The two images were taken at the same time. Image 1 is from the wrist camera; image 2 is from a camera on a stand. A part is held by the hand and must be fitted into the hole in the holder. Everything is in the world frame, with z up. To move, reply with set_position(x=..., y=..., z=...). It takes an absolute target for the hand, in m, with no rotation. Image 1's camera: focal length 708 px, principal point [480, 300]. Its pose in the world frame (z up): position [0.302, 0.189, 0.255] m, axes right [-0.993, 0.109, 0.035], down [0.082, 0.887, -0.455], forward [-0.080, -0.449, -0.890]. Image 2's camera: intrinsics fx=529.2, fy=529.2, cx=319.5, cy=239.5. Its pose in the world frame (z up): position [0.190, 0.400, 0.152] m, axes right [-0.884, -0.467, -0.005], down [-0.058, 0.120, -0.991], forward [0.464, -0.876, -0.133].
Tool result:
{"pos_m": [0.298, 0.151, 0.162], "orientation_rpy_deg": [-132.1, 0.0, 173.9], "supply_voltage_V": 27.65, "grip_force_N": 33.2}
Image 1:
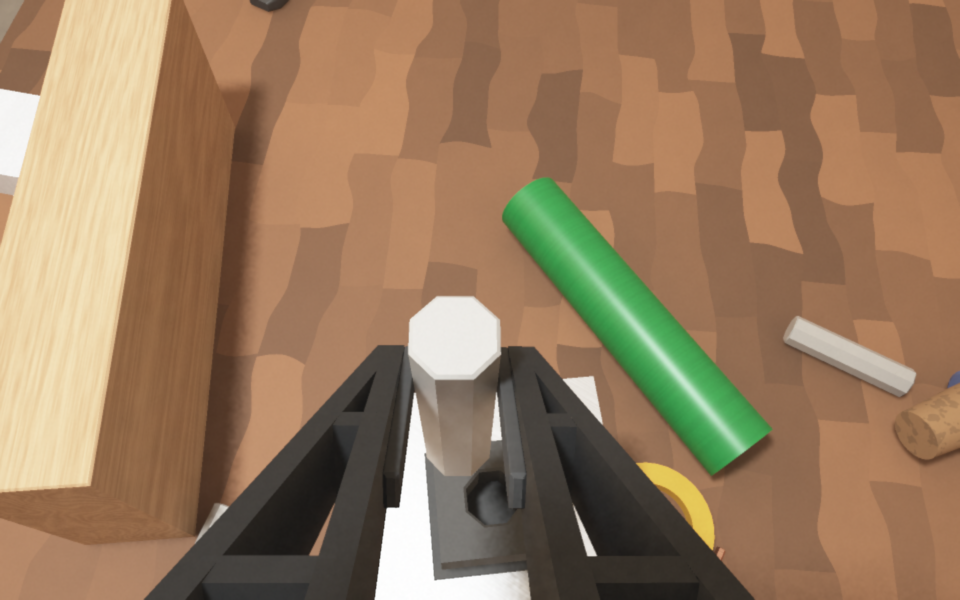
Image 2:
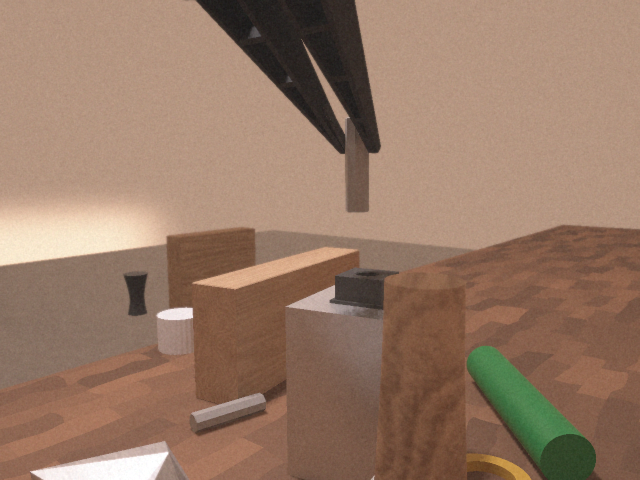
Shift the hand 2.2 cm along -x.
set_position(x=0.276, y=0.151, z=0.162)
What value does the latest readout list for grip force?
33.2 N
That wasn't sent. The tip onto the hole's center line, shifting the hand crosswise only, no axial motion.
set_position(x=0.291, y=0.154, z=0.162)
